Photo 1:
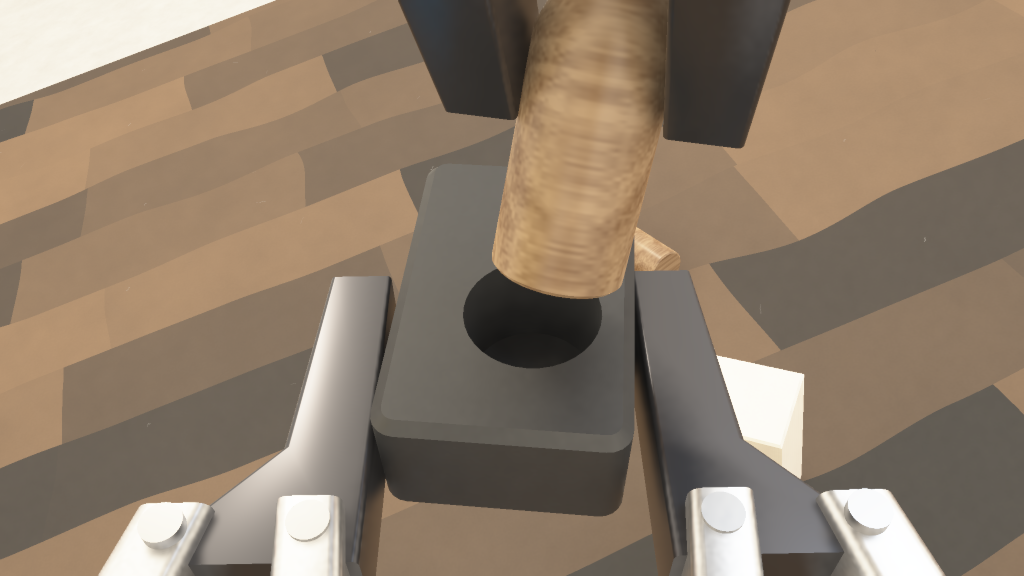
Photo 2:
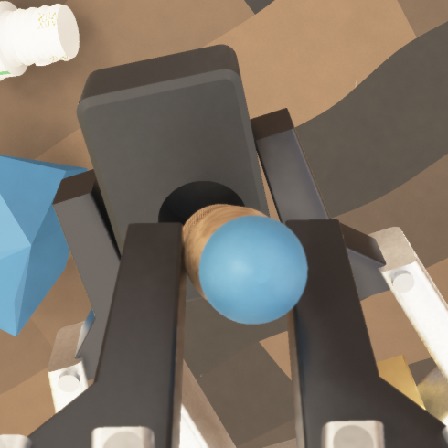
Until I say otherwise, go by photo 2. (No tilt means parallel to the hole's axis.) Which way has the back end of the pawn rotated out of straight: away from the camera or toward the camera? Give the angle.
Toward the camera, 27°

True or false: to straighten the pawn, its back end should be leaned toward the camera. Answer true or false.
false

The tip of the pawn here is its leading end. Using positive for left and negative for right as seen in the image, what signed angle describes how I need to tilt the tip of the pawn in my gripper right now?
-5°

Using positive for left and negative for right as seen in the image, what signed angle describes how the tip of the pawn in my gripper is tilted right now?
5°

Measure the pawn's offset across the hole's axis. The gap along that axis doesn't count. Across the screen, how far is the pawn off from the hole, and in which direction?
3 mm to the right

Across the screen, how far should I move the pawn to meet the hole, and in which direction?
3 mm to the left
